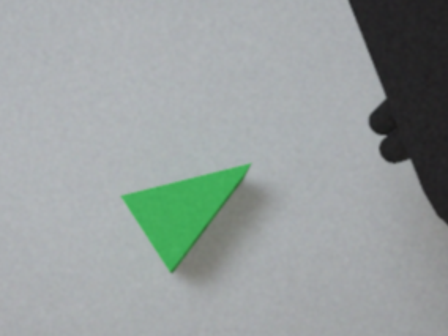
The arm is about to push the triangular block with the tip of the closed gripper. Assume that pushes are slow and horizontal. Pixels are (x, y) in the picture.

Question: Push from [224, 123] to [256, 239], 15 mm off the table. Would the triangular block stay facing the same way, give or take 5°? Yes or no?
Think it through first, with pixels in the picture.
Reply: In the picture, it goes mostly down.
The center of mass is at [181, 215].
The push's line passes right of the center of mass.
Pushing down, right of the center of mass, turns it clockwise.
Answer: No
